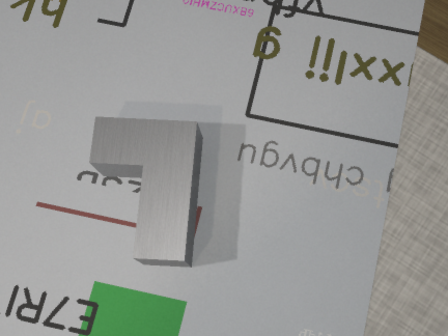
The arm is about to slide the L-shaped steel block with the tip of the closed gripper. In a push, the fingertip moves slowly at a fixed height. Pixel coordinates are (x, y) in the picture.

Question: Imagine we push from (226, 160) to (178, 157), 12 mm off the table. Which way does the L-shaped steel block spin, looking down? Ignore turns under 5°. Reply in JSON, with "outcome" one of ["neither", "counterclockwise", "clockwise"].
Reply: {"outcome": "counterclockwise"}

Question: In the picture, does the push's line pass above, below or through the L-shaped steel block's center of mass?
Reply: Above it

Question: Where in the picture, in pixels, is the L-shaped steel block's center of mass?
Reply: (157, 181)

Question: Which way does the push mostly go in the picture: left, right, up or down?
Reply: left
